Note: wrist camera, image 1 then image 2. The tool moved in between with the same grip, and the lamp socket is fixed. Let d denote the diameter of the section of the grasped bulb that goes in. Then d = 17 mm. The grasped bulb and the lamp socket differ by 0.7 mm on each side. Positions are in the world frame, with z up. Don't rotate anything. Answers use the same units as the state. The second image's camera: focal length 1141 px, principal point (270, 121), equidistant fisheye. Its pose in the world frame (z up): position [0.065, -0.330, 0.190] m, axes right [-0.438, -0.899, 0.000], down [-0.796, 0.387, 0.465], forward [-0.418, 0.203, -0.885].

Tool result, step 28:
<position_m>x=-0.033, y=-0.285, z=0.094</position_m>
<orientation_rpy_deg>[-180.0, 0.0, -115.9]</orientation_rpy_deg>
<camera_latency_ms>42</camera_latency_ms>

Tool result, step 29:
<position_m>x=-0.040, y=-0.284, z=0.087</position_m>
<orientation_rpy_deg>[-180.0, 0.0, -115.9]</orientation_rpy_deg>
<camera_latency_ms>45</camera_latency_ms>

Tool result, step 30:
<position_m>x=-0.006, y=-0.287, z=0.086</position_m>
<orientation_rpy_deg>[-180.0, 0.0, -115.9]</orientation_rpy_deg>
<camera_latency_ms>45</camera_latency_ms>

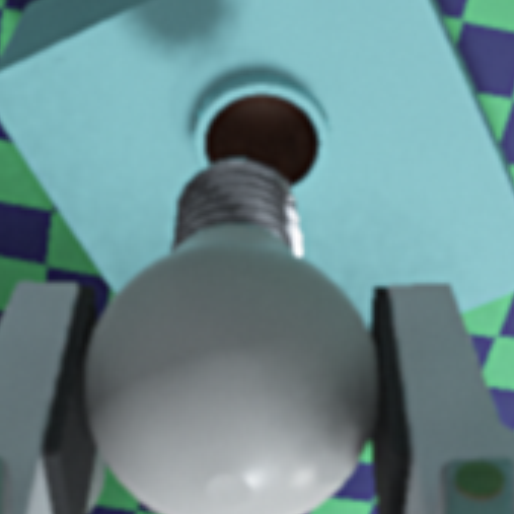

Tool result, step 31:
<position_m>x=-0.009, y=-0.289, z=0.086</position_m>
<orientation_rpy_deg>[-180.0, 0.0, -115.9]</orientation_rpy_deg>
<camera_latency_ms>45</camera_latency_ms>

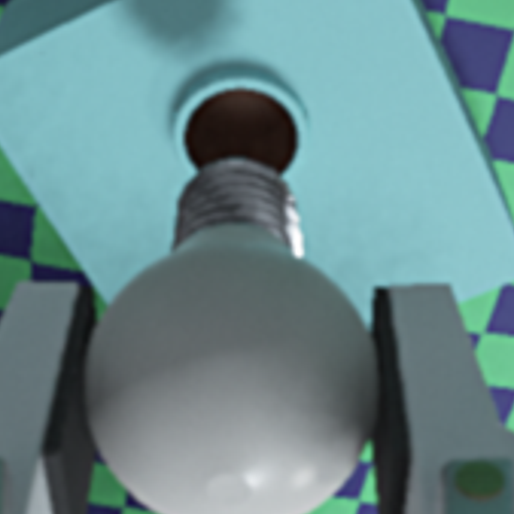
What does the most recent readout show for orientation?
[-180.0, 0.0, -115.9]
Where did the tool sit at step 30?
x=-0.006, y=-0.287, z=0.086
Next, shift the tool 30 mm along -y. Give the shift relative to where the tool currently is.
x=0.000, y=-0.030, z=0.000
